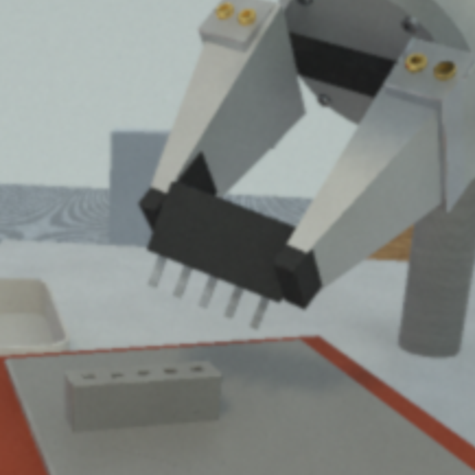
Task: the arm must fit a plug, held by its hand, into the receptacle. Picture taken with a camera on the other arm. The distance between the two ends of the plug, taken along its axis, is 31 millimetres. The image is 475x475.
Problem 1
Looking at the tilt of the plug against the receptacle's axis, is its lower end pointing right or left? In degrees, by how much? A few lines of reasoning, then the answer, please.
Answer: Lower end at (202, 306)
30 mm back along its center line: (240, 208)
If it were straight, that would be at (208, 203)
The difference has a component of 32.9 px right
At about 3.6 px/mm, that's 32.9 / 3.6 = 9.1 mm
Its top leans asin(9.1 / 30) = 18° that way, so its lower end points left
=> Left, 18 degrees
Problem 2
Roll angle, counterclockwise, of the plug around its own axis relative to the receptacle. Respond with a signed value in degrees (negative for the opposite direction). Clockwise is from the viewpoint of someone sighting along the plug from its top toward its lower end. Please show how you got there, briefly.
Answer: Across its lower end, its midline runs from (148, 284) to (257, 329)
Matched to the receptacle, that would run from (149, 291) to (252, 321)
So it's rolled about 32° clockwise
=> -32
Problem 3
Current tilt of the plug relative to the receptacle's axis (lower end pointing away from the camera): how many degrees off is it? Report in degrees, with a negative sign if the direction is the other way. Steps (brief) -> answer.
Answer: If it were straight, the plug would be seen about 73° from end-on
It's seen about 80° from end-on
Its top leans 80 - 73 = 7° away from the camera, so its lower end points towards the camera
=> -7
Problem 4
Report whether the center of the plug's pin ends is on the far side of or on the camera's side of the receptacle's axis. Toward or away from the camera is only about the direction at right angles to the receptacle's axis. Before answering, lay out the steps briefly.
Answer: Lower end at (202, 306), receptacle at (143, 372)
Gap along the axis ≈ 17.2 mm
Pushed straight in, it lands at (198, 362)
Its miss has a component of 12.7 px away from the camera
Scale that way ≈ 1.22 px/mm
Offset = 12.7 / 1.22 = 10.4 mm
=> Far side
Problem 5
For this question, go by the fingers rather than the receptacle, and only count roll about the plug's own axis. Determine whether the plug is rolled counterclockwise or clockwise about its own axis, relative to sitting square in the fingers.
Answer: Counterclockwise
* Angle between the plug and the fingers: 32 degrees
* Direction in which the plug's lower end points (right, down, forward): [-0.33, 0.90, 0.27]
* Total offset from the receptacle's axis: 19.0 mm
